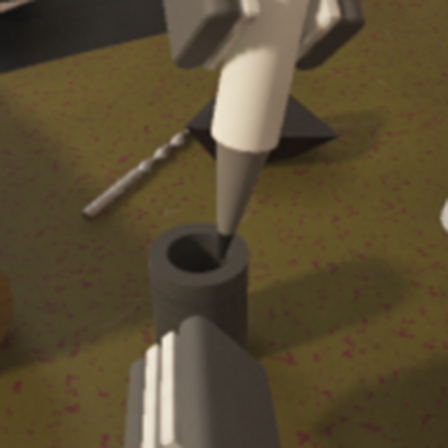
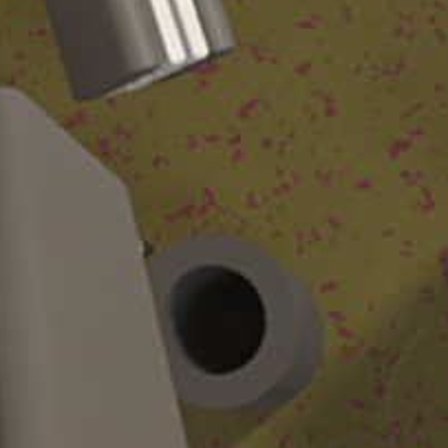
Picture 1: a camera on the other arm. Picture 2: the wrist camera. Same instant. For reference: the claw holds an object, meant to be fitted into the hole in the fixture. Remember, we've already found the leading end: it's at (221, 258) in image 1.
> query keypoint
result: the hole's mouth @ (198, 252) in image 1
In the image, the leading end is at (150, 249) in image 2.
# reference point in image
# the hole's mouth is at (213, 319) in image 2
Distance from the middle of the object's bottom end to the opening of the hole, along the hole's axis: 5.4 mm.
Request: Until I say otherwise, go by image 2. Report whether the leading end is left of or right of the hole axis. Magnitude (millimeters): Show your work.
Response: Leading end at (150, 249), hole at (213, 319)
Gap along the axis ≈ 5.4 mm
Pushed straight in, it lands at (162, 254)
Its miss has a component of 48.9 px left
Scale that way ≈ 8.72 px/mm
Offset = 48.9 / 8.72 = 5.6 mm
Final answer: left, 5.6 mm
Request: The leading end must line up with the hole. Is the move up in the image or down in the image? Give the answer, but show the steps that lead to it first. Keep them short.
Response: Leading end at (150, 249), hole at (213, 319)
Gap along the axis ≈ 5.4 mm
Pushed straight in, it lands at (162, 254)
Its miss has a component of 66.3 px up in the image
Scale that way ≈ 9.23 px/mm
Offset = 66.3 / 9.23 = 7.2 mm
Final answer: down
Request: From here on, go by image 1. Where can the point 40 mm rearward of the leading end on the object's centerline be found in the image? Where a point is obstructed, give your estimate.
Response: (264, 33)
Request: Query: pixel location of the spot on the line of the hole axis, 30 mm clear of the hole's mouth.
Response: (195, 106)
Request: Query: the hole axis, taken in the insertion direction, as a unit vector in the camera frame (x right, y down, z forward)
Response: [-0.02, 0.82, 0.57]
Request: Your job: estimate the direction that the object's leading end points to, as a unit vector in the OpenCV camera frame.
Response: [-0.17, 0.85, 0.50]
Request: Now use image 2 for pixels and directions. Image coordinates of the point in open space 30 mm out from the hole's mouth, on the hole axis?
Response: (146, 297)
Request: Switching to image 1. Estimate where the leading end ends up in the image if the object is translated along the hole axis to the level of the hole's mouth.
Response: (221, 281)
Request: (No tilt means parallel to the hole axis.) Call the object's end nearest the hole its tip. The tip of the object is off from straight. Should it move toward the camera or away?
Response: away
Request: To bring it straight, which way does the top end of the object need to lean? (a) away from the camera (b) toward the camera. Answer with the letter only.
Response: b
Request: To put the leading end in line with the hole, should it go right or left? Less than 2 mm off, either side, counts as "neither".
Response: left
